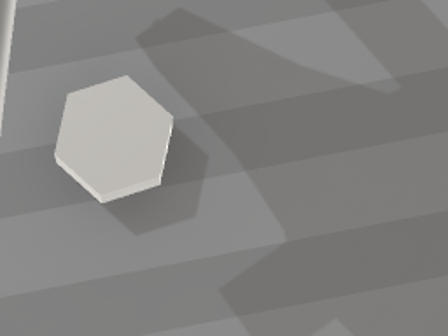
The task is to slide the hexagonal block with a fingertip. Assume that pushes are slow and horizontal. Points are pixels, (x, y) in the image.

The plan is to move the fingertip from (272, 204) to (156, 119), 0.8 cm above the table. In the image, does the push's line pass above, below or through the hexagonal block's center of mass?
Above it

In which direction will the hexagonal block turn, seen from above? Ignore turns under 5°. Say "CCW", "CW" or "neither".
CCW
